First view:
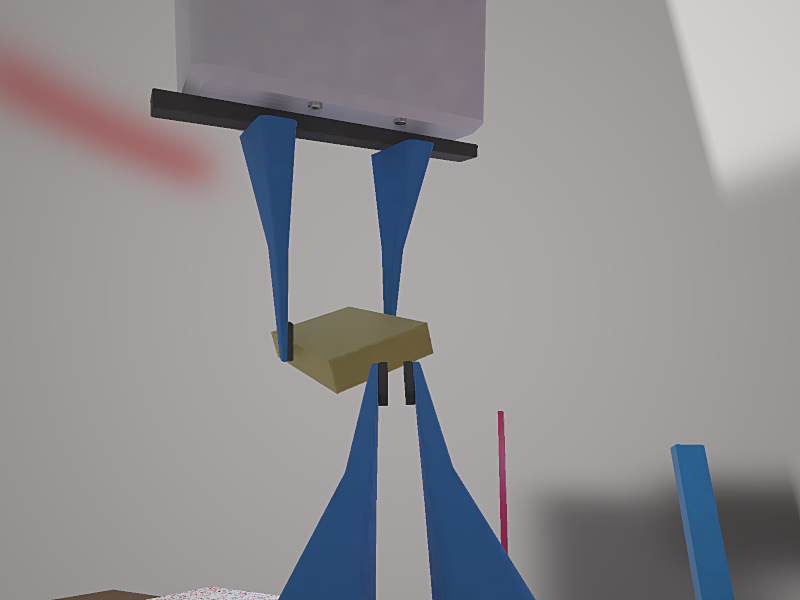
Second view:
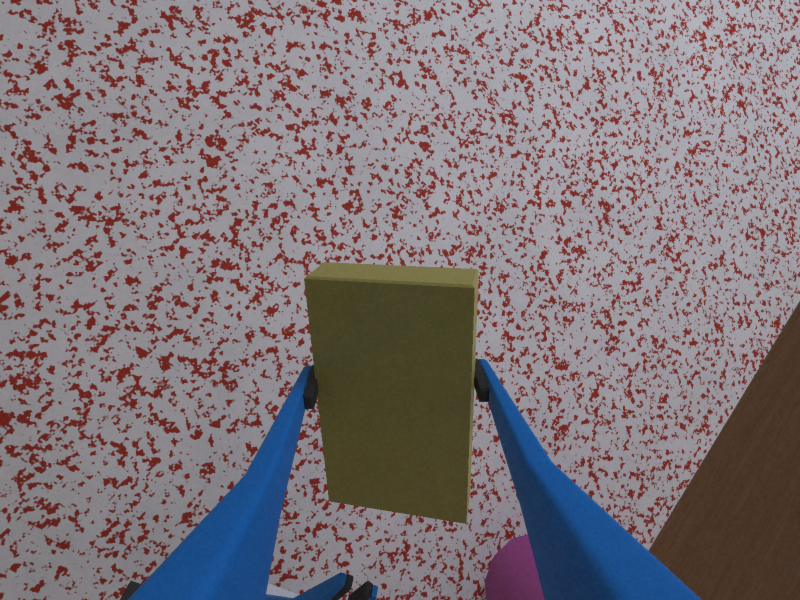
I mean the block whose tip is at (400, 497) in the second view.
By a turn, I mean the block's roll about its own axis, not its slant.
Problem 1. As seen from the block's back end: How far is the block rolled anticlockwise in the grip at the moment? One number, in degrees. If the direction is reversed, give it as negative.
-15
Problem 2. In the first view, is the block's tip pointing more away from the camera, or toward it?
Toward
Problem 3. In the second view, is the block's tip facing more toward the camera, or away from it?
Away
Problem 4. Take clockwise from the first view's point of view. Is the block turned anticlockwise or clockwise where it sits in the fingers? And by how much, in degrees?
15° anticlockwise
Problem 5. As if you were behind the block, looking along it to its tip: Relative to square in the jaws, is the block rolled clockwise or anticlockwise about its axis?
Clockwise
